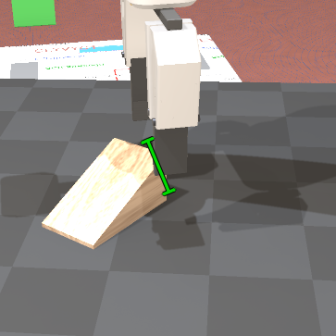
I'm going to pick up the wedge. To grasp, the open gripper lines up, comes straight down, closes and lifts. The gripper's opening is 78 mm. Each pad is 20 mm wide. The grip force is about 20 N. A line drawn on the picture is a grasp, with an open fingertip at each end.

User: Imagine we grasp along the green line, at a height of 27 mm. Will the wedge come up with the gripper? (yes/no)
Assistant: no
